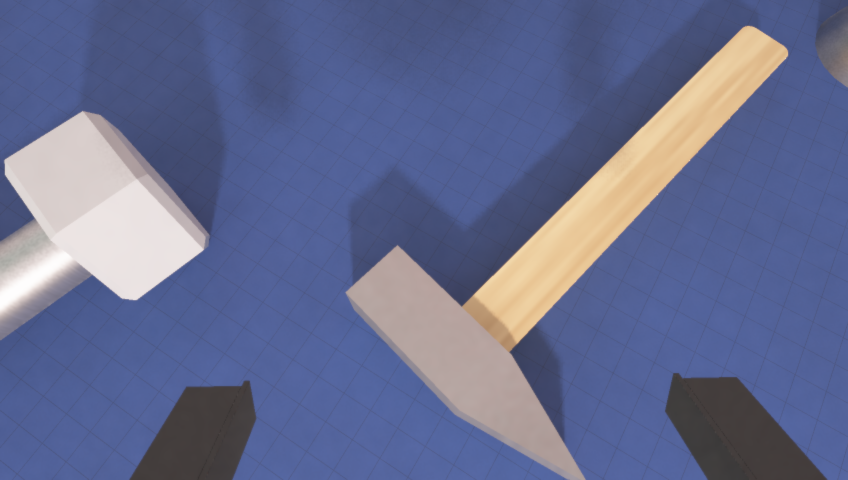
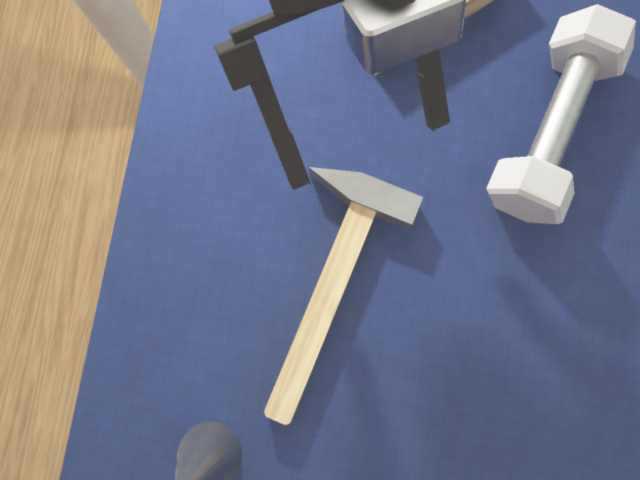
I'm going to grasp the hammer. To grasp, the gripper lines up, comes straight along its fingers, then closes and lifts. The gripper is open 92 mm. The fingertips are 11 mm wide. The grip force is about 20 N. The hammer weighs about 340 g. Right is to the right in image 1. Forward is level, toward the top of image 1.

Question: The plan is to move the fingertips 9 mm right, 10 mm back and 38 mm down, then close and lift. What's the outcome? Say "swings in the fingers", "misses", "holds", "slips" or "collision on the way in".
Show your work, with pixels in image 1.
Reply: Open fingertips: [320, 448] and [646, 442]
Their height above the table: 28 mm
Way in: clear.
Between the pads: nothing. They close 1 mm short of it.
Answer: misses

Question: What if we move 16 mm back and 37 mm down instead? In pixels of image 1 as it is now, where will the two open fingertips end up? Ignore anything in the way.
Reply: [287, 469] and [619, 462]

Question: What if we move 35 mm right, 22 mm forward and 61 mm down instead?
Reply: [416, 346] and [681, 341]

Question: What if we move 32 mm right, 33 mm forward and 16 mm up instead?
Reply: [396, 233] and [818, 227]

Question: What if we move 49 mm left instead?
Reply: [32, 399] and [449, 391]

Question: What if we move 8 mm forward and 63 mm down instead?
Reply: [311, 390] and [581, 385]
